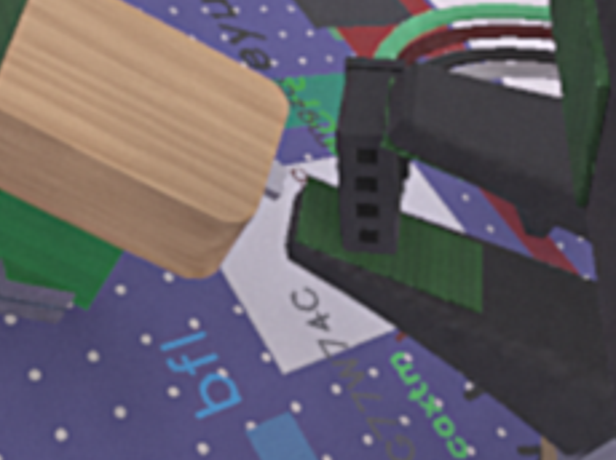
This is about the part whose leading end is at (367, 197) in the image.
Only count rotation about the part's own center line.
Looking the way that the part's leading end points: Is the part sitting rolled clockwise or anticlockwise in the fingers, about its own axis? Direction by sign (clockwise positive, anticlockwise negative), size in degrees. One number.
+31
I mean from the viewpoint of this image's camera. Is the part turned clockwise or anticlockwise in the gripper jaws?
anticlockwise
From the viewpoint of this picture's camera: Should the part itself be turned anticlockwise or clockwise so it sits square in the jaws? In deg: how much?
clockwise, 31°
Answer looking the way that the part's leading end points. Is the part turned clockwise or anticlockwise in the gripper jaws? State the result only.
clockwise
